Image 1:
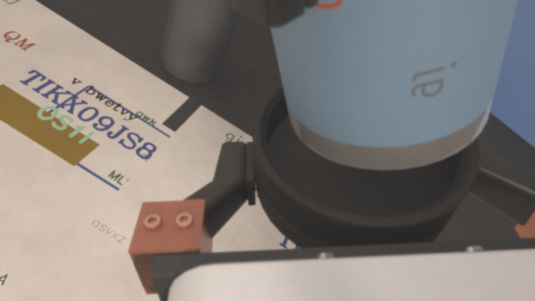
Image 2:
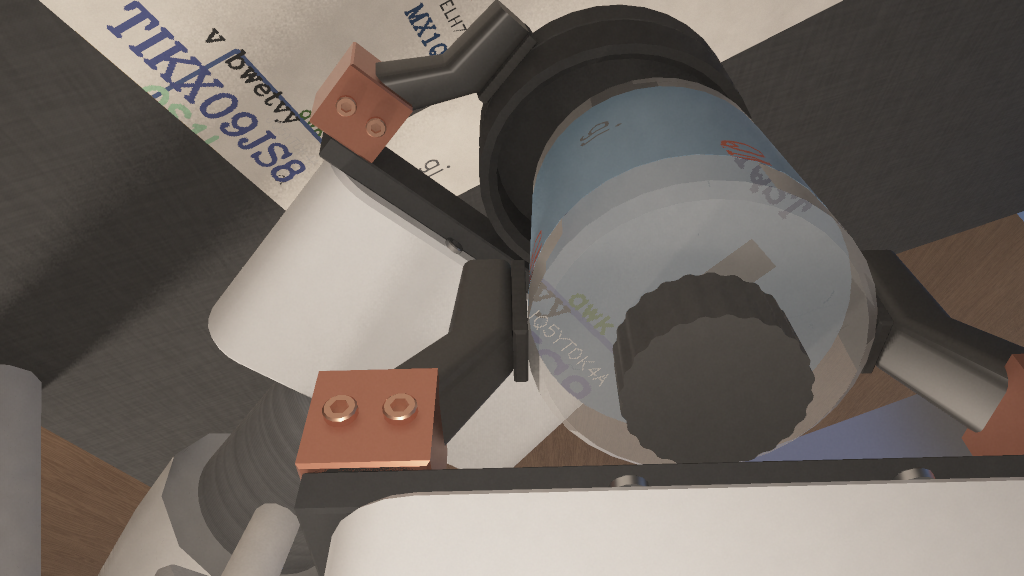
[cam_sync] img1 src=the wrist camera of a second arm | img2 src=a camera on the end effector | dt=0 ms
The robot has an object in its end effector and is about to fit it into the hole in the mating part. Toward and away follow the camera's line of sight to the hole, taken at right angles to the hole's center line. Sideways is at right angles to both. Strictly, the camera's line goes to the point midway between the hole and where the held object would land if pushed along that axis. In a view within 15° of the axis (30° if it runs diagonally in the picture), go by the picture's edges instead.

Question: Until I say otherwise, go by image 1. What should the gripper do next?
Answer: Tilt the object's back end 12 deg to the right, pivoting on its leading end. Shift the object 4 mm to the left and 6 mm nearer to the camera. Then slide it straight in.
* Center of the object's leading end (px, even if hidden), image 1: (382, 106)
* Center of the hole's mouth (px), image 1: (362, 128)
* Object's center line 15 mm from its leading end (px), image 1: (382, 62)
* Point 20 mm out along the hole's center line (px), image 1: (375, 75)
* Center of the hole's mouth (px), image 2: (616, 177)
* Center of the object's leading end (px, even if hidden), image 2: (649, 193)
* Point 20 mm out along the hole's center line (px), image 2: (629, 226)
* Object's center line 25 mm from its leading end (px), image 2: (664, 239)
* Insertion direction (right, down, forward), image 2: [-0.03, -0.65, 0.76]
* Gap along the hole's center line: 5 mm
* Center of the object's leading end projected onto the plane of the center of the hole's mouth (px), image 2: (645, 180)
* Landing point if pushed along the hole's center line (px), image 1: (378, 119)
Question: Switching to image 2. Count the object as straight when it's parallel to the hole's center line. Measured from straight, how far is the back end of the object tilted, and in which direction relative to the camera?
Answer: 12°, toward the camera
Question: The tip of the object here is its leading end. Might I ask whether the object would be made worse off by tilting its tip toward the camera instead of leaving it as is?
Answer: No
